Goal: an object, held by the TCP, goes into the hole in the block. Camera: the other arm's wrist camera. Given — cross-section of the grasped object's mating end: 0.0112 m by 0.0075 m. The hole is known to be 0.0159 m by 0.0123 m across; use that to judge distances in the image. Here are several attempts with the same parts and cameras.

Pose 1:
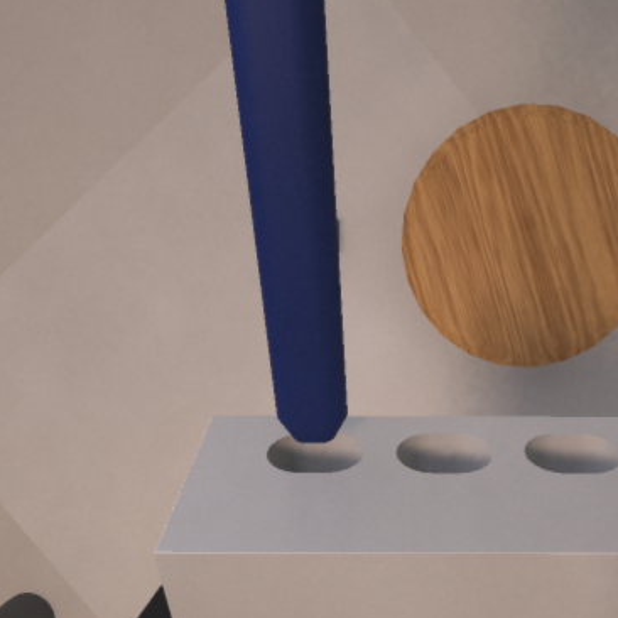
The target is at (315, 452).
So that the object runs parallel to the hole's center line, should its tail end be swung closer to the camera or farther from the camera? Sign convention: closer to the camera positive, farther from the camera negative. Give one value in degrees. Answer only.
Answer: 0
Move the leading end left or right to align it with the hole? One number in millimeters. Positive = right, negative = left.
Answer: 0.0
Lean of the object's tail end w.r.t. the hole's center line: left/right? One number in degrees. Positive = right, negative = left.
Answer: 0
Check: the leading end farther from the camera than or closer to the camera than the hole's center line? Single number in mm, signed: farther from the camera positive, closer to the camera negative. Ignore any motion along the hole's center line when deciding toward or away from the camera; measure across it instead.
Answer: 0.0
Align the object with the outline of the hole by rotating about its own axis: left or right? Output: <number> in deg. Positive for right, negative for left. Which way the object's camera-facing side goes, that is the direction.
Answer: 0
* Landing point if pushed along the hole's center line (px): (315, 452)

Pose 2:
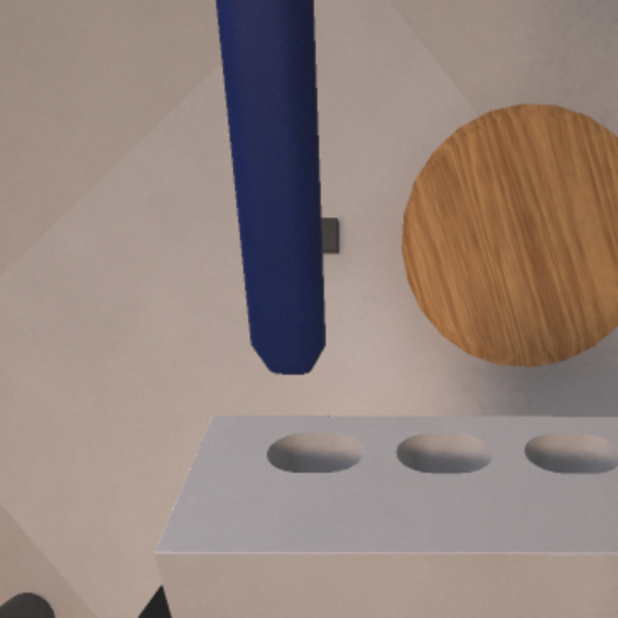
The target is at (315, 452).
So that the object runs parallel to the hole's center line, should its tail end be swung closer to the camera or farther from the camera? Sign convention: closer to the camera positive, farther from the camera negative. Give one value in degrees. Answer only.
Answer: +1
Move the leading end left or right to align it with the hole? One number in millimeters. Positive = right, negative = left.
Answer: +2.7
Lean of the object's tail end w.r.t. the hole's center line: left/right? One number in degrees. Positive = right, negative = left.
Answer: +2
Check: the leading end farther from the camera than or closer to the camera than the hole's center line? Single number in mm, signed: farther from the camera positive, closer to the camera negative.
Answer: +1.4
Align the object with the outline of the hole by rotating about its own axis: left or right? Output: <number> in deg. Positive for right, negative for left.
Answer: +2
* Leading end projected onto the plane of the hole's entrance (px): (299, 448)

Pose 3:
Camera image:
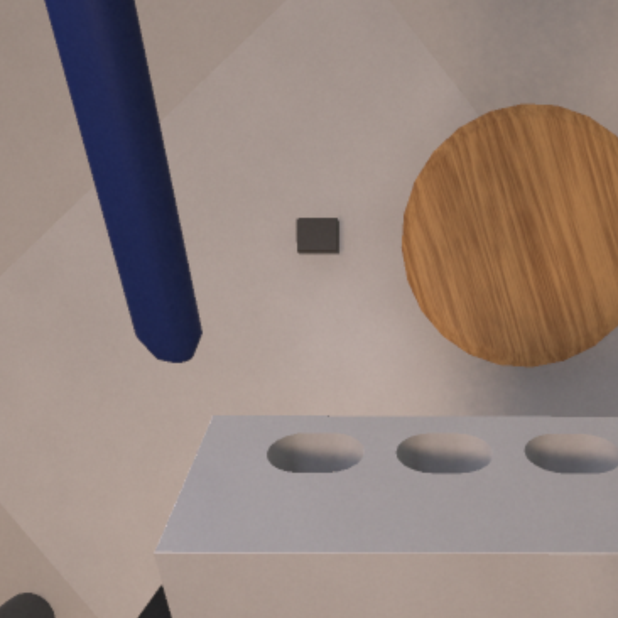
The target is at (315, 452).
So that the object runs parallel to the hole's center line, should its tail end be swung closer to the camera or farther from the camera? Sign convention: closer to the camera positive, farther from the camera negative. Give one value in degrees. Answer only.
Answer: -3
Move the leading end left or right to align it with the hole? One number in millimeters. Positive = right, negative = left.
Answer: +20.2
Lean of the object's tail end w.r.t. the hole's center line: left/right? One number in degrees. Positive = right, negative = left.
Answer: -1
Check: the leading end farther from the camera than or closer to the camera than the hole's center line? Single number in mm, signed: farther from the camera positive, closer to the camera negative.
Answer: +17.2
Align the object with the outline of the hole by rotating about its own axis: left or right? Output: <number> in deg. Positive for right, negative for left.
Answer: +20
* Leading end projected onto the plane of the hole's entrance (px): (187, 415)

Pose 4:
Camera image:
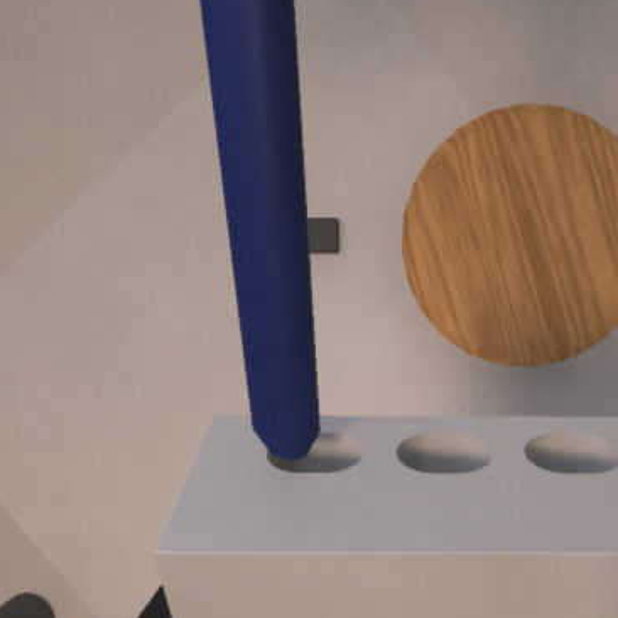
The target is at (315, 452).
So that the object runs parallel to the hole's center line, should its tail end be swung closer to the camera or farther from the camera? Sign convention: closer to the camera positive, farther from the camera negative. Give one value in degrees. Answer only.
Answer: +2
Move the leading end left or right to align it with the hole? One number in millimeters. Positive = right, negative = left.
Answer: +4.3
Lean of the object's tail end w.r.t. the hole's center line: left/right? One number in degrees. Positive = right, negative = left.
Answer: +1
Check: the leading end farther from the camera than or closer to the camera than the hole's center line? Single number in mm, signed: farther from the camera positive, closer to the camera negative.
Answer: -2.5
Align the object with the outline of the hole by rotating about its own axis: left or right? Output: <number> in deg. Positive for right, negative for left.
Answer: +30
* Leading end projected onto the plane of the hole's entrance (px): (289, 462)

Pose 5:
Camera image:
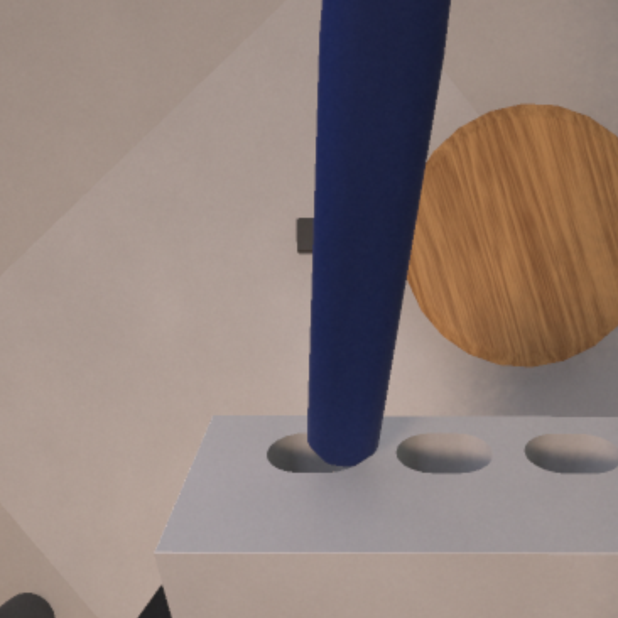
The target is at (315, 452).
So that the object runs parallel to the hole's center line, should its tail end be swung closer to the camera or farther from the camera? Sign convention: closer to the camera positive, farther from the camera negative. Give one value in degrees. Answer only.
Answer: -21
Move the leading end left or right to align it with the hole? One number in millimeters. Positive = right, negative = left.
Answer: -4.1
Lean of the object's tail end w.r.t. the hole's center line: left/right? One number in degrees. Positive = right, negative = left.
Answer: +5
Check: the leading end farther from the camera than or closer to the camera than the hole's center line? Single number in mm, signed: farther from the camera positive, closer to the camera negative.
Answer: -3.1
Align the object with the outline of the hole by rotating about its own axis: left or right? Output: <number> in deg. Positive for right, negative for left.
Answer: +1
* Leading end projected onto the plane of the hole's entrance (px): (341, 460)

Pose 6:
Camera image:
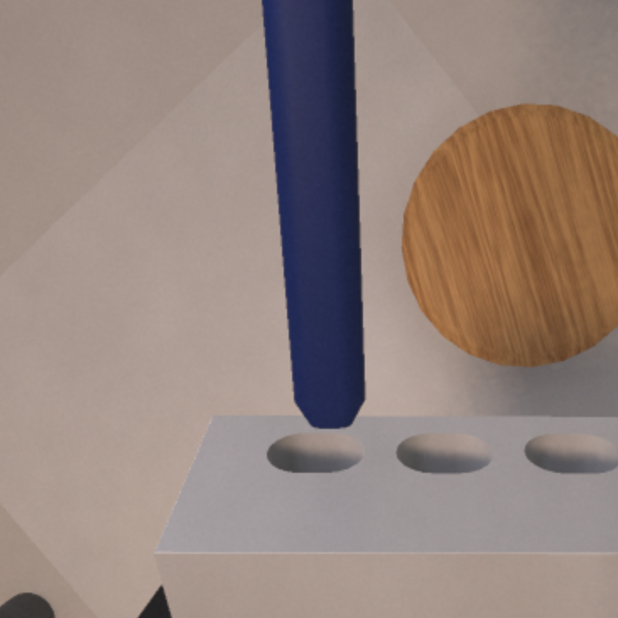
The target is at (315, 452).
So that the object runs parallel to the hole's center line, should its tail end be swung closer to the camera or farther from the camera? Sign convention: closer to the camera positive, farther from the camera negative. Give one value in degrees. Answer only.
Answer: +10
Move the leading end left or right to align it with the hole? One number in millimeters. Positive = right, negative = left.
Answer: -2.8
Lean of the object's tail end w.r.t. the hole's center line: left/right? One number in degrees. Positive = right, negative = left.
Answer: +1
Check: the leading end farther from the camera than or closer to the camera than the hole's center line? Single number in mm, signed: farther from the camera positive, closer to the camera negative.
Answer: -0.5
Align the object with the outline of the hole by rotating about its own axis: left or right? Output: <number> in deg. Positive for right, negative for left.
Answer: -2
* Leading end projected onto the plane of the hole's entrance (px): (333, 452)

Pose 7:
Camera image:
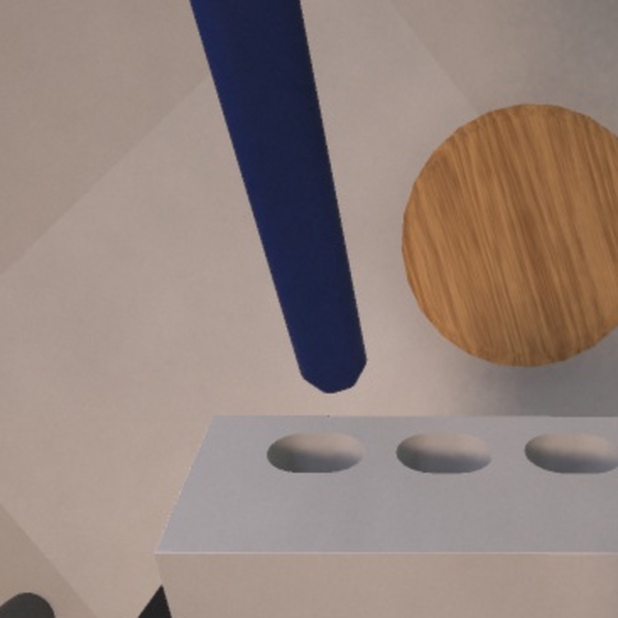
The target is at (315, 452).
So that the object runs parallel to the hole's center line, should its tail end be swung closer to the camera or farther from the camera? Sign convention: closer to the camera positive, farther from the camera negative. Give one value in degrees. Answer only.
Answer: -18
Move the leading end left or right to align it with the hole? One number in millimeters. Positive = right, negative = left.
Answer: -4.5
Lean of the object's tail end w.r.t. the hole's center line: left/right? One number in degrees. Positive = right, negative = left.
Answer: -8
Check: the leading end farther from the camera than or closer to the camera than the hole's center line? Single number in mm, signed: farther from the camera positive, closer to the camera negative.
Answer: +9.4
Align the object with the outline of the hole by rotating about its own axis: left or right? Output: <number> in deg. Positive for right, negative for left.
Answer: -17
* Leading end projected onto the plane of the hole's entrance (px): (340, 421)

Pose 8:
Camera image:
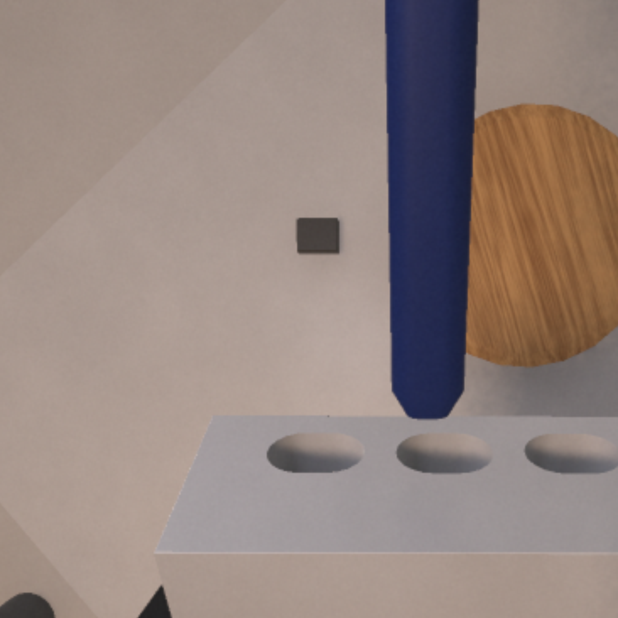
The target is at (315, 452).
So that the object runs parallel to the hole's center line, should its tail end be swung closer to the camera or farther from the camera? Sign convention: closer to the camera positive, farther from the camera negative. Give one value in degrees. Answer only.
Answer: +7
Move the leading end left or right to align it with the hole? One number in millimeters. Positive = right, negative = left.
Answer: -18.0
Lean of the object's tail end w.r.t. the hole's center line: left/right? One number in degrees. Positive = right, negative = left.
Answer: 0
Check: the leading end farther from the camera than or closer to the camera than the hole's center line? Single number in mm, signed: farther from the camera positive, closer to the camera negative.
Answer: -2.0
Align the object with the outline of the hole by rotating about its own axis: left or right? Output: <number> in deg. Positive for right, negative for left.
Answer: 0
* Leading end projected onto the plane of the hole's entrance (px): (426, 455)
